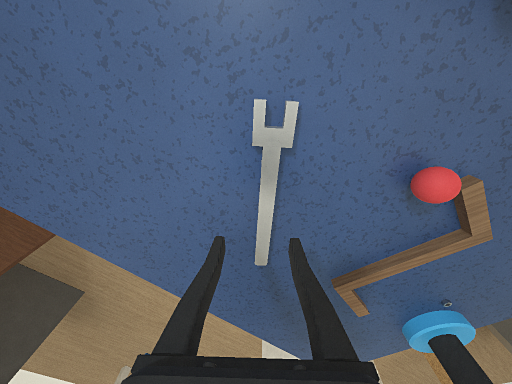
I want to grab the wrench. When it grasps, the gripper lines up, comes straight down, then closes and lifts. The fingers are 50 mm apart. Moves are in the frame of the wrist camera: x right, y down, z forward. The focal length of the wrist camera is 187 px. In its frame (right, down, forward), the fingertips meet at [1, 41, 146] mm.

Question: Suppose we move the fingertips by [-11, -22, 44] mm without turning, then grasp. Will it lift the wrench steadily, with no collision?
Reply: No

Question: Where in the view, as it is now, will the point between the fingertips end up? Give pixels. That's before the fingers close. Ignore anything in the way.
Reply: [245, 211]

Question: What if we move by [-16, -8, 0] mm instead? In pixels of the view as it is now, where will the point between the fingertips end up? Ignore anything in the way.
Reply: [236, 234]

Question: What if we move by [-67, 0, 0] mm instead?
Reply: [171, 244]

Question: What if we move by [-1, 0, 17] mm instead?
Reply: [256, 239]
